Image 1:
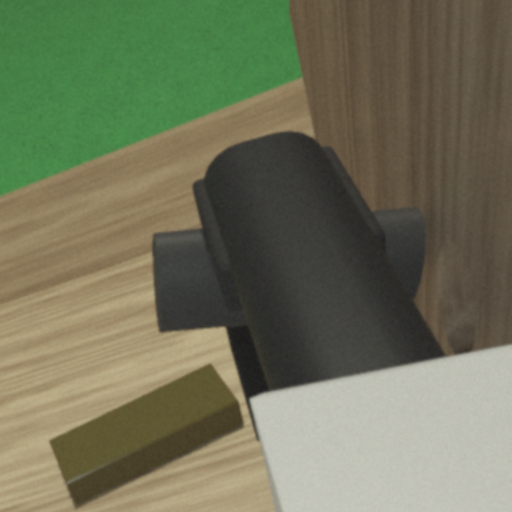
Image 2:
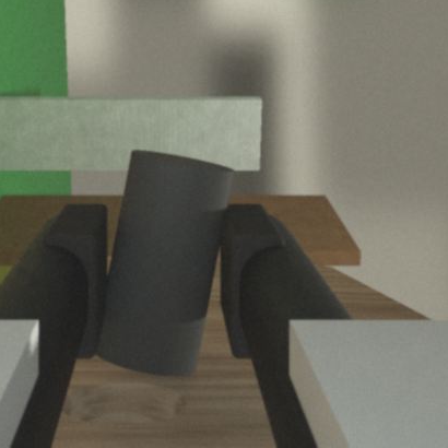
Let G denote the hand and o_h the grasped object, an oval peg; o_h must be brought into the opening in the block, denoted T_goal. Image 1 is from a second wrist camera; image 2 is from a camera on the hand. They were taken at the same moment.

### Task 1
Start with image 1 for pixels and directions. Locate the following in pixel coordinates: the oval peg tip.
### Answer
(407, 261)
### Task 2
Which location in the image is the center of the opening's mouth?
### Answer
(455, 302)
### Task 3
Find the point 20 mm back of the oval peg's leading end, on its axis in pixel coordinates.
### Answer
(268, 274)
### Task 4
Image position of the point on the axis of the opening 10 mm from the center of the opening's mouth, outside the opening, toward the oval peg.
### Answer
(381, 318)
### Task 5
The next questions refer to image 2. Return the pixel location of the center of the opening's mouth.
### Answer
(122, 402)
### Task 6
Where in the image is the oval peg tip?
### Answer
(144, 359)
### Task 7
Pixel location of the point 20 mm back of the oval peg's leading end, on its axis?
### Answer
(165, 250)
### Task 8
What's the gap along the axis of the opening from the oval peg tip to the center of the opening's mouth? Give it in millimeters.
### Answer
3.9 mm
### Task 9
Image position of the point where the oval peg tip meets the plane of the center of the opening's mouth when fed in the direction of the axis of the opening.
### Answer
(144, 380)
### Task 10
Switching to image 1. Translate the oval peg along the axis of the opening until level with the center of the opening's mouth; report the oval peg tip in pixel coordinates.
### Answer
(435, 254)
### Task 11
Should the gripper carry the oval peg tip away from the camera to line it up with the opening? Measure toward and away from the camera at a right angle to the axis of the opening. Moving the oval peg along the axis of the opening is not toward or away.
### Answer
no
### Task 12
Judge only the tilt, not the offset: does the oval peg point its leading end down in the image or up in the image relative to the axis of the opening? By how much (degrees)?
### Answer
7.5° down
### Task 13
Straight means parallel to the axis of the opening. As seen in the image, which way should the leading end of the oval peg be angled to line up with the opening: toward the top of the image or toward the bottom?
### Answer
top
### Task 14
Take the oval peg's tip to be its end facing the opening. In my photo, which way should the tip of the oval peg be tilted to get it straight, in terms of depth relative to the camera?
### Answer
Toward the camera
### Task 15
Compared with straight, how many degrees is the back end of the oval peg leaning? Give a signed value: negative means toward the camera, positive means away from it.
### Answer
-7.9°
